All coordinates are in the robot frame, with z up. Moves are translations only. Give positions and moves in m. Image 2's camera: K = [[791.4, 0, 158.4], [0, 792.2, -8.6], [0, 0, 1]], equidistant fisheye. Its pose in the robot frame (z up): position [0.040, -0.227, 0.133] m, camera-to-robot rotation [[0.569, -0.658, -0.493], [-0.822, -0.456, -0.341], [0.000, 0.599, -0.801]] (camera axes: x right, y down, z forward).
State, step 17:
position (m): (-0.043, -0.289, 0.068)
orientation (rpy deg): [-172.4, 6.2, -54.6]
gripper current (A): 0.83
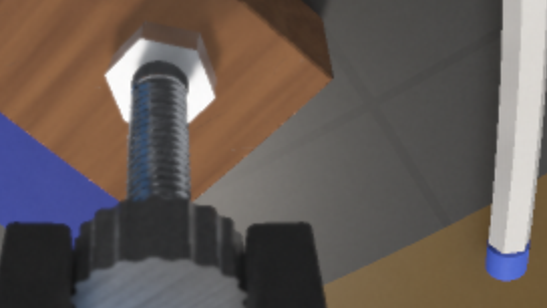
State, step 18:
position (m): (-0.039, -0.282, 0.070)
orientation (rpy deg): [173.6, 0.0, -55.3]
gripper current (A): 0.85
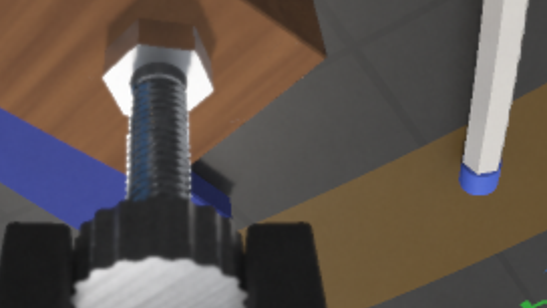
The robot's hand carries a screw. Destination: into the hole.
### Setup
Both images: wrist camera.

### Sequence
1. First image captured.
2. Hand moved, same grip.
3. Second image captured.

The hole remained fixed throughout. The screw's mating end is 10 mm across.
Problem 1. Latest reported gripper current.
0.85 A
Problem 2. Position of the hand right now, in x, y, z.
(-0.039, -0.282, 0.070)
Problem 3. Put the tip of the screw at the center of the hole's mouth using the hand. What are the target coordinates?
(-0.039, -0.282, 0.068)
